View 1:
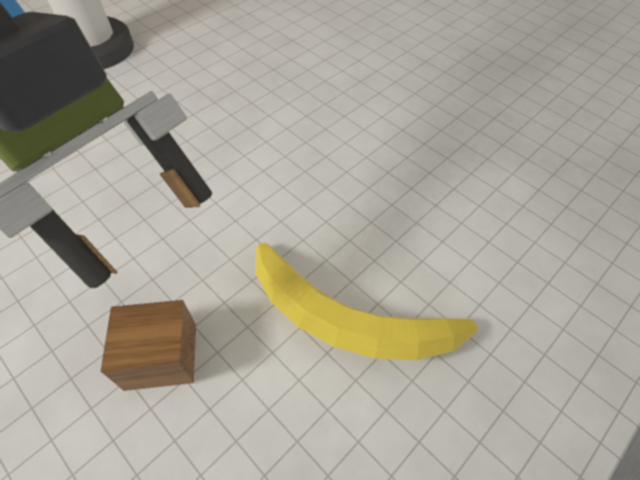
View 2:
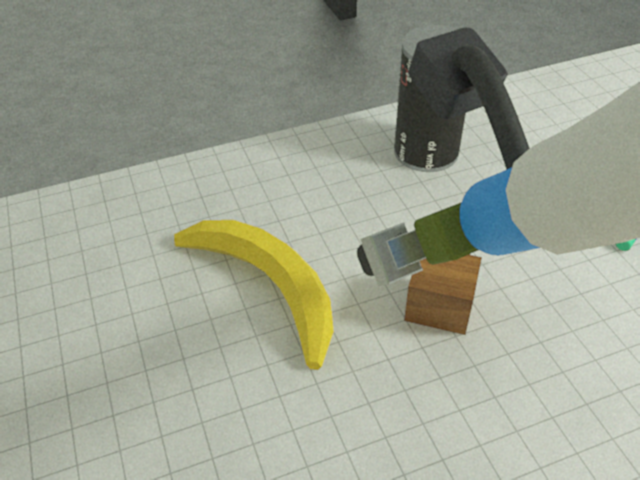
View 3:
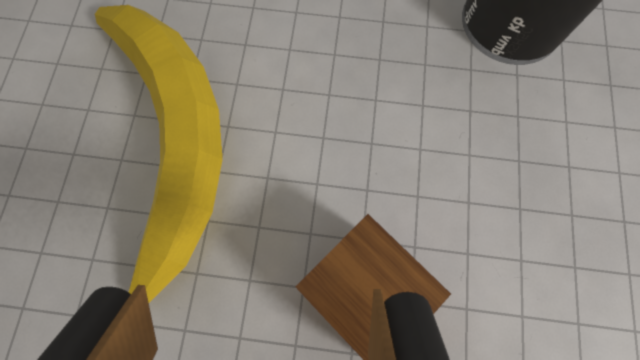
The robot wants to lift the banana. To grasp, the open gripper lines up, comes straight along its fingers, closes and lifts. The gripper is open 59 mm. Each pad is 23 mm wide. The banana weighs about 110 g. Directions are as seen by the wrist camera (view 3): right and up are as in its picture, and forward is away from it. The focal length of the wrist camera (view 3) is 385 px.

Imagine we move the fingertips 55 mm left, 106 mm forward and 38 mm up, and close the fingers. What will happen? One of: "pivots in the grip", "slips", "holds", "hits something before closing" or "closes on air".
holds

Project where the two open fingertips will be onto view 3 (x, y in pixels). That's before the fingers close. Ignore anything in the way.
[135, 179] and [243, 180]

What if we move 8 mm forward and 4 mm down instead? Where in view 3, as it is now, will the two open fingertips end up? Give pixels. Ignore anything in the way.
[164, 319] and [366, 323]
